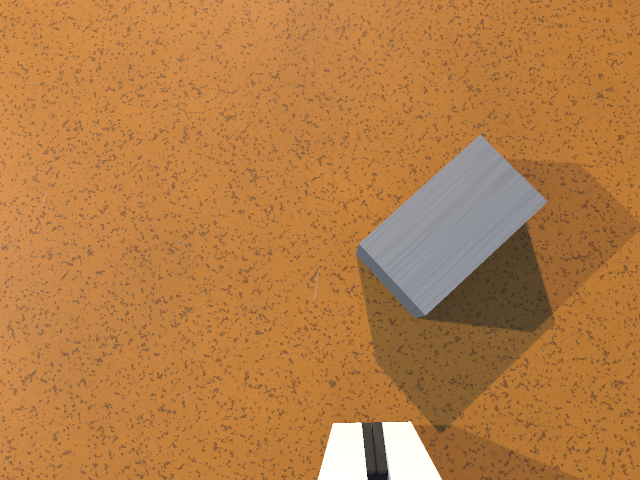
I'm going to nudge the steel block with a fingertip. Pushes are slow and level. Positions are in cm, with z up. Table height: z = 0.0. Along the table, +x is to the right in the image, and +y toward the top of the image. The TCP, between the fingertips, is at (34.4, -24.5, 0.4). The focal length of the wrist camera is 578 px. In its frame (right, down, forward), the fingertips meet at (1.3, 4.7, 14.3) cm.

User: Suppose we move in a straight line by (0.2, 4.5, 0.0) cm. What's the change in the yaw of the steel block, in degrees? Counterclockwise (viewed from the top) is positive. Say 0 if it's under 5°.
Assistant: -18
